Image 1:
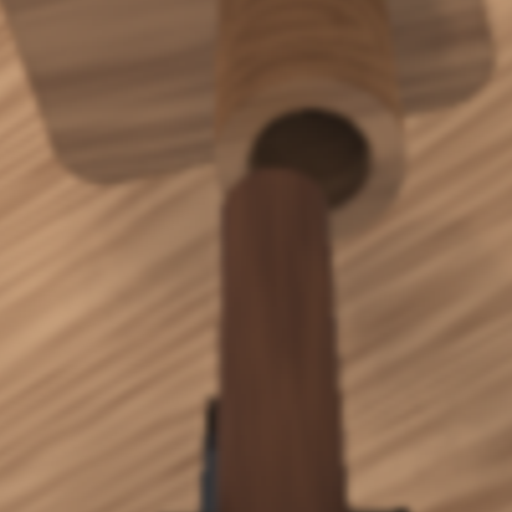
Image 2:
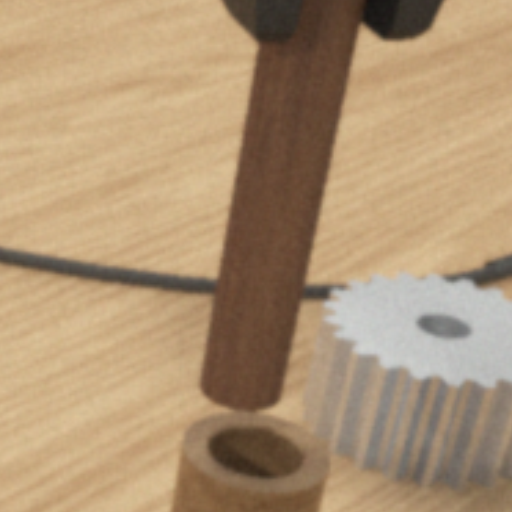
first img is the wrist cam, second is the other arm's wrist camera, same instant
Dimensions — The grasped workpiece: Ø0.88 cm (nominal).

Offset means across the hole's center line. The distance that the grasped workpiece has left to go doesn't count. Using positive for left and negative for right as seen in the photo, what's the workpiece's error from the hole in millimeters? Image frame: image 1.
+3.2 mm
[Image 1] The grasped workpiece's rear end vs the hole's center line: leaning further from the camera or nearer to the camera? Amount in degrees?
0 degrees
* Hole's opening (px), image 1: (311, 163)
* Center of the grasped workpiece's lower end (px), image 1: (274, 214)
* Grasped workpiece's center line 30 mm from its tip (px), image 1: (281, 448)
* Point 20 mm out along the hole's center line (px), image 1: (319, 299)
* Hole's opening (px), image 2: (255, 450)
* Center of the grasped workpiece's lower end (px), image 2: (240, 389)
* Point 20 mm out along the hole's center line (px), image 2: (289, 287)
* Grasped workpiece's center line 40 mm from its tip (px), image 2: (312, 15)
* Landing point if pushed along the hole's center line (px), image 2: (228, 451)
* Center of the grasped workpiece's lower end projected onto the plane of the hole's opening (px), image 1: (273, 163)
